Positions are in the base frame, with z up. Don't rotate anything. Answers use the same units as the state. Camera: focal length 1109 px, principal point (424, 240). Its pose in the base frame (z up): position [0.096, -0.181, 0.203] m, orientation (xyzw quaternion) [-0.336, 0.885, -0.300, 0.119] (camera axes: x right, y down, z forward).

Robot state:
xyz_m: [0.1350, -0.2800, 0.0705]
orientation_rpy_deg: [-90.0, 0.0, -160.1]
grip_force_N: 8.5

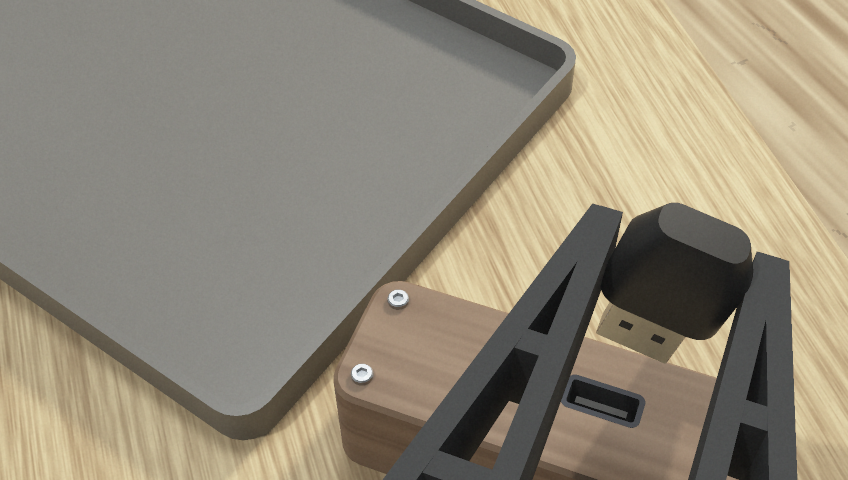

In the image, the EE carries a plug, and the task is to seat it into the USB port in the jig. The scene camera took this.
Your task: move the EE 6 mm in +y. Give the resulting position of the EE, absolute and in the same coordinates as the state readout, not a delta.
[0.1350, -0.2740, 0.0705]
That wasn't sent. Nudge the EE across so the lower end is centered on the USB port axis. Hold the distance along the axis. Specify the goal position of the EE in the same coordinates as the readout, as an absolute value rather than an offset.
[0.1389, -0.2827, 0.0705]
